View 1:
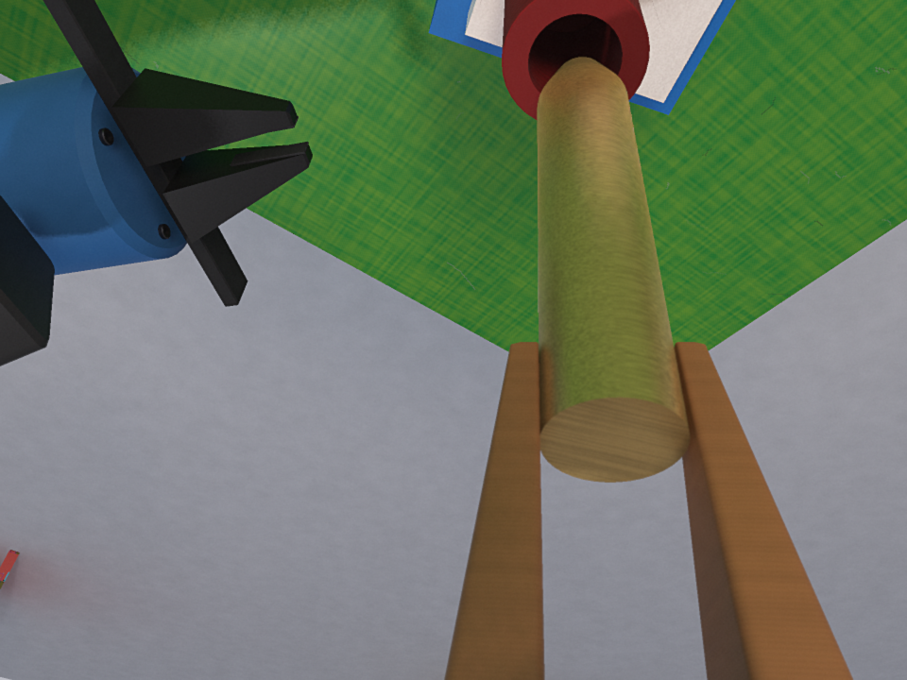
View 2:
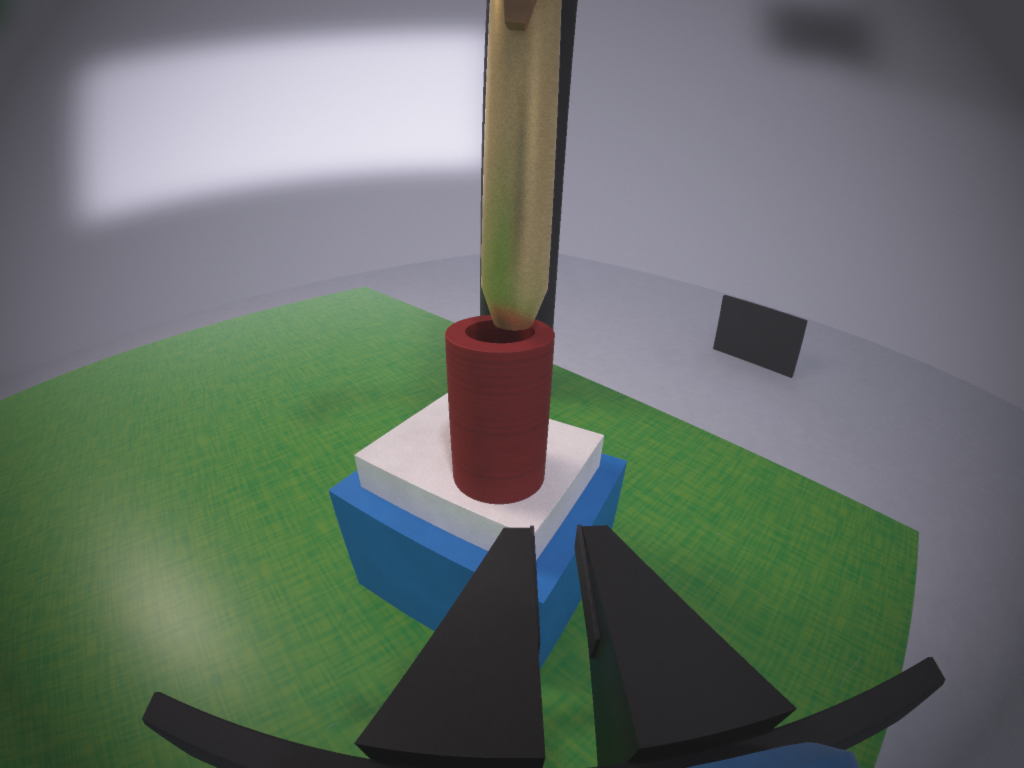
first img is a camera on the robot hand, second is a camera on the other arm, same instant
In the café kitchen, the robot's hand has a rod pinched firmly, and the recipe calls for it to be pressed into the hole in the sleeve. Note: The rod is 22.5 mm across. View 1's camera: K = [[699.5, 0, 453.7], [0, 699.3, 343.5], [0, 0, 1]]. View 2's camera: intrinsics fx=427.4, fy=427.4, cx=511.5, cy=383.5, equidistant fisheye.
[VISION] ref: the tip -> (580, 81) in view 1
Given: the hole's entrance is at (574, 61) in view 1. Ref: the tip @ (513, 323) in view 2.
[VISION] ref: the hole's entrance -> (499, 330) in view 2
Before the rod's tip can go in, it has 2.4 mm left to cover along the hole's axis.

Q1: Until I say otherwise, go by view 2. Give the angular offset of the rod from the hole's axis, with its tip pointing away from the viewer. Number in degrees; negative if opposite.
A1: +1
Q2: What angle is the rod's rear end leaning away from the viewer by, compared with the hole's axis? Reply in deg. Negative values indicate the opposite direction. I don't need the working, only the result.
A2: -1
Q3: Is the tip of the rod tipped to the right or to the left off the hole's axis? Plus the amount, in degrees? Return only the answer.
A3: Left, 1°
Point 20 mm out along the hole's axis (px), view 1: (578, 98)
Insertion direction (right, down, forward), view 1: [0.07, -0.72, 0.69]
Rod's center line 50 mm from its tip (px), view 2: (518, 177)
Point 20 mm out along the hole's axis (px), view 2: (500, 274)
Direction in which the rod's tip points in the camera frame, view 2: [-0.03, 0.89, 0.46]
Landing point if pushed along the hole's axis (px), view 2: (512, 330)
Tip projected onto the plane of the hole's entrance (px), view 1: (579, 77)
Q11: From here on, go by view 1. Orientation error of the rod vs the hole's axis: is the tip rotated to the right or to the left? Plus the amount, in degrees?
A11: Right, 1°
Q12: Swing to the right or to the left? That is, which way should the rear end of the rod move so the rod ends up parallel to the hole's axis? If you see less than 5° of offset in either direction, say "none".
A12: none
